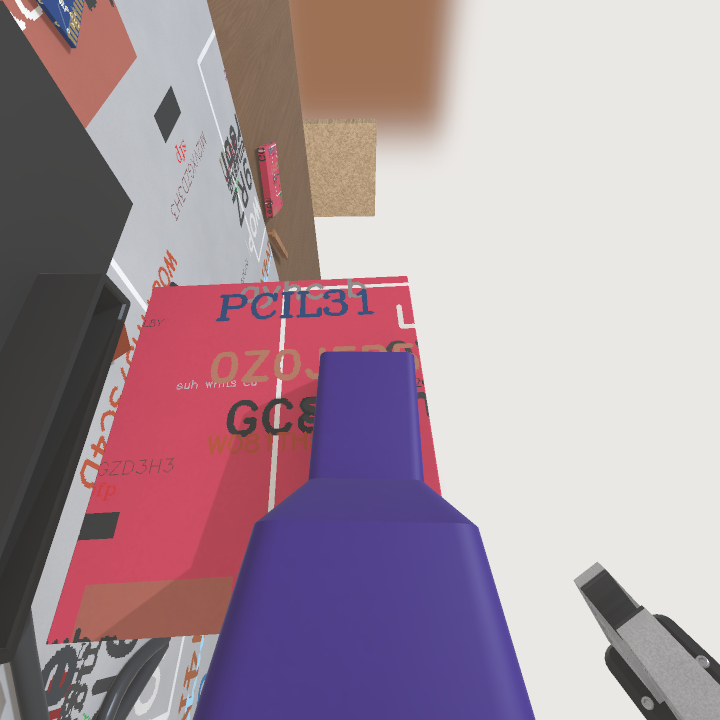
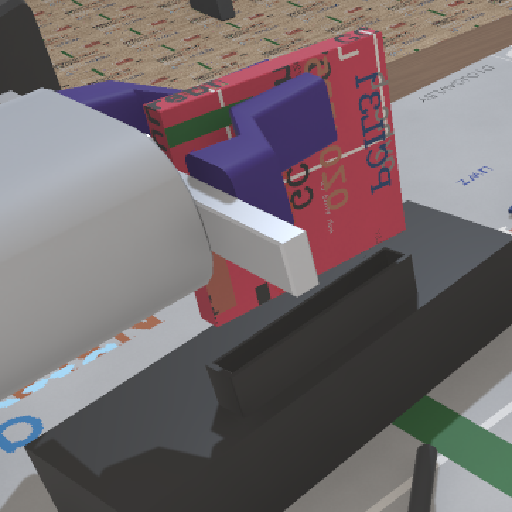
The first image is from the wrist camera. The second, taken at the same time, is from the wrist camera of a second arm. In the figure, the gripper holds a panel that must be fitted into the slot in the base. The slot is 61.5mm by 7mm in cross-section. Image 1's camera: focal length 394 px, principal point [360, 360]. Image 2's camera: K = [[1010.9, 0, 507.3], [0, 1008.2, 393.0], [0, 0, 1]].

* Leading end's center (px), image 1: [122, 429]
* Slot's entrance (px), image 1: [65, 436]
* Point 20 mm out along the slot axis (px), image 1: [178, 436]
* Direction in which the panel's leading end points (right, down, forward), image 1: [-1.00, 0.05, -0.02]
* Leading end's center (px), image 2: [309, 271]
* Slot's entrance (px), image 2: [314, 305]
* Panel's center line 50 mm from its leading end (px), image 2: [273, 81]
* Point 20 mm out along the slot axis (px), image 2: [297, 239]
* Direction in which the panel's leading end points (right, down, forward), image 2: [0.04, 0.79, 0.61]
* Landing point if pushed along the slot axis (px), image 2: [317, 303]
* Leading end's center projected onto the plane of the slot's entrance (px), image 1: [67, 430]

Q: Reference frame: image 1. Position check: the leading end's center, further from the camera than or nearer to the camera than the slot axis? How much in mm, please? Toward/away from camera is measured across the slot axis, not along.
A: Further, 0.3 mm

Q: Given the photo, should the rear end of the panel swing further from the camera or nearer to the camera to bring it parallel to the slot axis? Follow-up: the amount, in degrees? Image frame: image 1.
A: Nearer, 1 degree

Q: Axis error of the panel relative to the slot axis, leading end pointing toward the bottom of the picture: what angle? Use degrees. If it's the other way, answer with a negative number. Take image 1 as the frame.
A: +3

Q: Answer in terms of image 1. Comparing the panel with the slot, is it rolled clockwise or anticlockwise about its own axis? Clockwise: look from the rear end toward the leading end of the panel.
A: Clockwise

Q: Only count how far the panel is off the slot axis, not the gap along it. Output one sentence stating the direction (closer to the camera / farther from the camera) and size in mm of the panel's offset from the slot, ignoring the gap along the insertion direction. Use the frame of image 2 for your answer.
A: The panel is 0.8 mm farther from the camera.
